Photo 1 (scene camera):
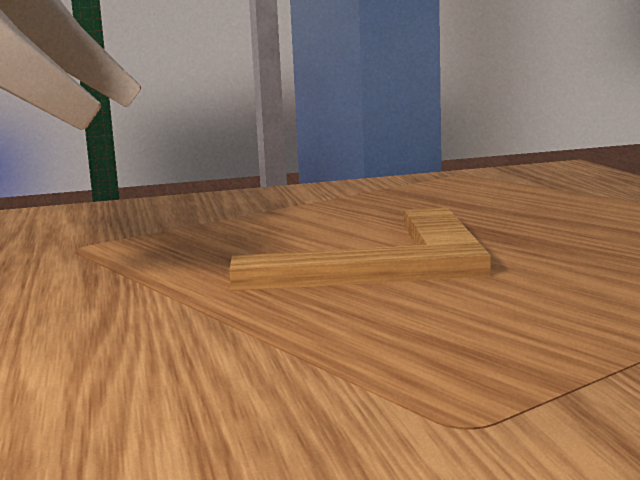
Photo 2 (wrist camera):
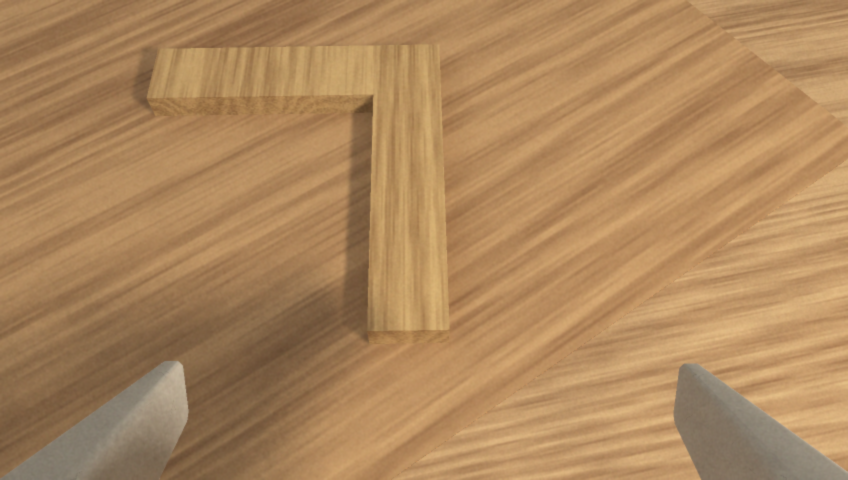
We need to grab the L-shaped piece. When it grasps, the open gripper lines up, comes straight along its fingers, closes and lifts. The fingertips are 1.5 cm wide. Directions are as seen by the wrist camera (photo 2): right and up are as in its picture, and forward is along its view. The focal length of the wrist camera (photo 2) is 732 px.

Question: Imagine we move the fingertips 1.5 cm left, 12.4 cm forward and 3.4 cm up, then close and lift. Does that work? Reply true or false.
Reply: true

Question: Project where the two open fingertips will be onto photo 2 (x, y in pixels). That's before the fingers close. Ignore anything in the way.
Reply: (251, 231) and (522, 231)

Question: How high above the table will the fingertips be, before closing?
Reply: 0.8 cm

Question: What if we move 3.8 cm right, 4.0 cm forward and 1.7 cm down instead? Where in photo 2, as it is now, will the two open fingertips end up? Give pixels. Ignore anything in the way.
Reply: (378, 423) and (767, 425)

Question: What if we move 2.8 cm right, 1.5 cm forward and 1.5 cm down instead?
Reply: (329, 440) and (776, 443)

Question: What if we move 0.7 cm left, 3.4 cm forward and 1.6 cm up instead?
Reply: (201, 301) and (603, 302)

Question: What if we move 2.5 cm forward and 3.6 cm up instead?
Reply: (218, 218) and (640, 219)
